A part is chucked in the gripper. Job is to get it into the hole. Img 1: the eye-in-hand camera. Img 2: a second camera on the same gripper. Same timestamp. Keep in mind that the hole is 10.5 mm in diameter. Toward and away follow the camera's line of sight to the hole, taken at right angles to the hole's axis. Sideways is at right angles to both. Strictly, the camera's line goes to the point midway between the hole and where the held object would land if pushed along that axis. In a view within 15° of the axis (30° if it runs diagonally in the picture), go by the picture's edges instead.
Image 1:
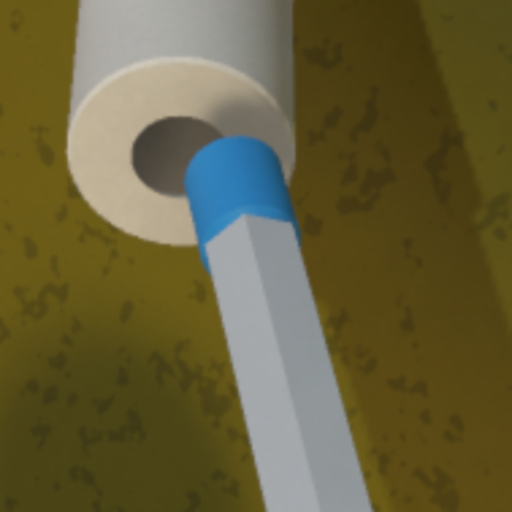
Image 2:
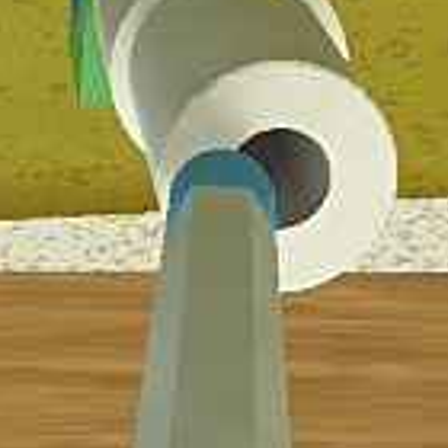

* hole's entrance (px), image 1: (181, 158)
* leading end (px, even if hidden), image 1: (231, 171)
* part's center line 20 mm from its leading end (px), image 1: (265, 303)
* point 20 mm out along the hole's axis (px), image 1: (176, 288)
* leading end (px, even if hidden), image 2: (221, 198)
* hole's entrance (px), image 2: (278, 178)
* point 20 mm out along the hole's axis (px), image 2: (313, 255)
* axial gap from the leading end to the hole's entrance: 7.0 mm
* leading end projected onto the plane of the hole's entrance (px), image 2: (212, 173)
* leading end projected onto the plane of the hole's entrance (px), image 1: (232, 127)
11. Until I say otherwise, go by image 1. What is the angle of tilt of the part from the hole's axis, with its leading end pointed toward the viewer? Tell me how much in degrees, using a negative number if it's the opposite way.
-1.4
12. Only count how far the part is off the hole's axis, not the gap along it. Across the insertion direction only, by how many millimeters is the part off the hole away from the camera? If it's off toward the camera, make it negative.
-4.0 mm
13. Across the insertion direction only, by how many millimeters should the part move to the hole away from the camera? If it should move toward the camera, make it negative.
+4.0 mm
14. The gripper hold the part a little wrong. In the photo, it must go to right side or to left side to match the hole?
Left side
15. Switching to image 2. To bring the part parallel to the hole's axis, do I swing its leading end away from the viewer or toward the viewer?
toward
